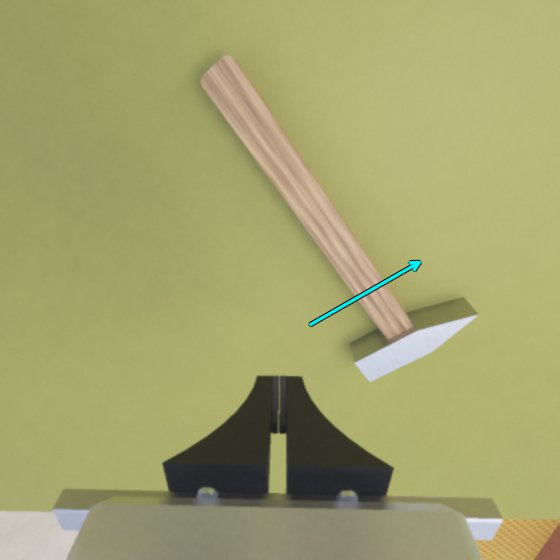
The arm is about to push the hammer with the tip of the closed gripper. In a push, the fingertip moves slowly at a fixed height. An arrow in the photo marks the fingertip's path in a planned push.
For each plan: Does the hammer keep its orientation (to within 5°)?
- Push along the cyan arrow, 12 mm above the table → No
